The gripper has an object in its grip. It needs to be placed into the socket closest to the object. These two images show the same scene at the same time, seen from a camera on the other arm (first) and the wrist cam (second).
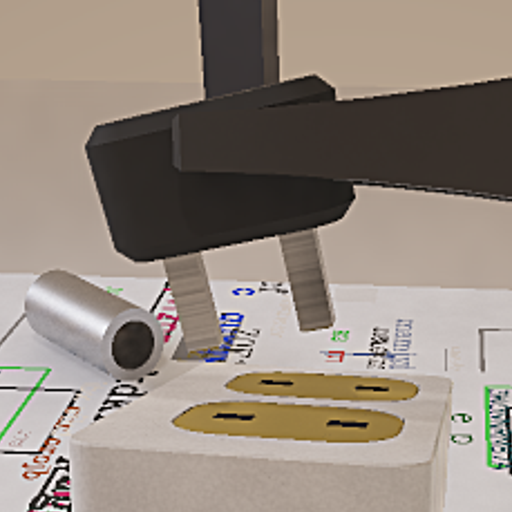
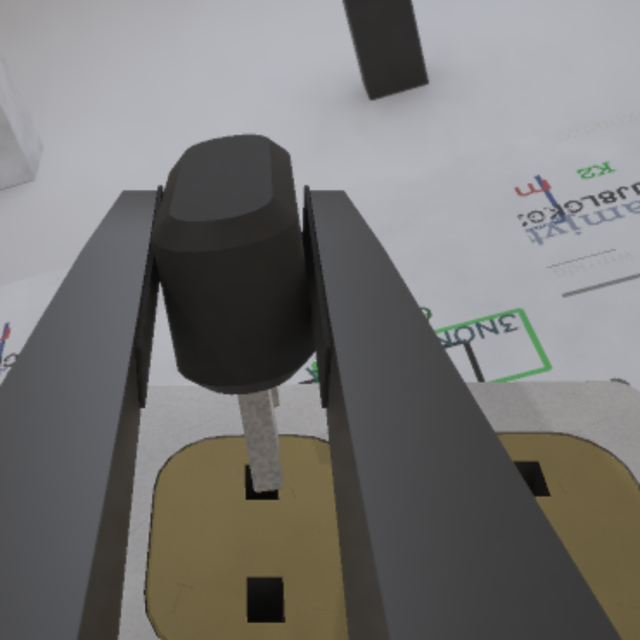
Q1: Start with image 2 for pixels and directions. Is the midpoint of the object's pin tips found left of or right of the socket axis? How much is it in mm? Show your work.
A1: Leading end at (268, 436), socket at (263, 536)
Gap along the axis ≈ 14.8 mm
Pushed straight in, it lands at (267, 506)
Its miss has a component of 4.5 px right
Scale that way ≈ 6.53 px/mm
Offset = 4.5 / 6.53 = 0.7 mm
=> Right, 0.7 mm
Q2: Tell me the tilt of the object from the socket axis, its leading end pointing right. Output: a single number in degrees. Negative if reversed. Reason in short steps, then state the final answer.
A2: Leading end at (268, 436)
30 mm back along its center line: (236, 248)
If it were straight, that would be at (269, 270)
The difference has a component of 33.0 px left
At about 7.42 px/mm, that's 33.0 / 7.42 = 4.4 mm
Its rear end leans asin(4.4 / 30) = 8° that way, so its leading end points right
=> 8
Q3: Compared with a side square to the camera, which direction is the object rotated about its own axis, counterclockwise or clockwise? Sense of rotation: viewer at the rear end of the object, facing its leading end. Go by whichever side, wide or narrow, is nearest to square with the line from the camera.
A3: Clockwise
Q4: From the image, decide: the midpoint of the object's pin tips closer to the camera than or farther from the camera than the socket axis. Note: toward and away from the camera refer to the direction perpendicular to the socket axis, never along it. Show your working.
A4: Image 2: leading end at (268, 436), socket at (263, 536)
Image 1: leading end at (262, 338), socket at (290, 420)
Let g be the gap along the axis, d the offset away from image 2's camera, and s the offset to the right in image 2
s ≈ 0.7 mm
In image 2 it looks 14.1 mm out along the axis: 0.64 g + 0.77 d = 14.1
In image 1 it looks 14.9 mm out along the axis: 0.98 g + 0.04 d + 0.19 s = 14.9
Solving: g = 14.8 mm, d = 6.0 mm
=> Farther
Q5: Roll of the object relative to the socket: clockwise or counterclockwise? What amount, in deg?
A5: 0°
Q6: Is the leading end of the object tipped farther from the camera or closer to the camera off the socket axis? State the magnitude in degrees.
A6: Closer, 13°
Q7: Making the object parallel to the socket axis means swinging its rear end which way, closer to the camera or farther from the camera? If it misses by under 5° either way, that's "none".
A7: Closer
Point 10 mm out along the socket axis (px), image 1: (291, 367)
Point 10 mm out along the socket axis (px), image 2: (263, 490)
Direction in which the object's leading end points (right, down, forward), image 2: [0.16, 0.93, 0.32]
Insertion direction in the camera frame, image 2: [0.02, 0.84, 0.54]
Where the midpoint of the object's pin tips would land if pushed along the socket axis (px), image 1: (261, 417)
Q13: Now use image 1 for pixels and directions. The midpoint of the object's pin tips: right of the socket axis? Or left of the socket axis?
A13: Left
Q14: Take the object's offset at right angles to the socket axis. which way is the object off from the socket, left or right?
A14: left
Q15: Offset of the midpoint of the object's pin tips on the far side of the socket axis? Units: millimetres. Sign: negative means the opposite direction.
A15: 2.0
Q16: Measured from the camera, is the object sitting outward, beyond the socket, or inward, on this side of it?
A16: Outward
